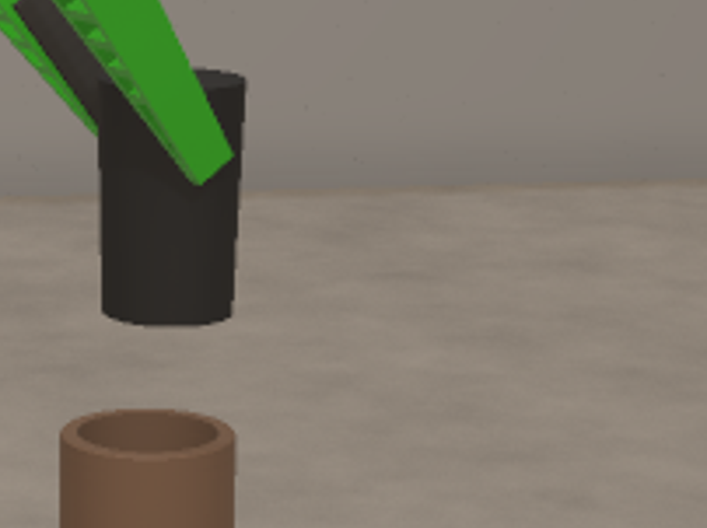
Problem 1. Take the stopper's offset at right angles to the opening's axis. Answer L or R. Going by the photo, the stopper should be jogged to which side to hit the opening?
L
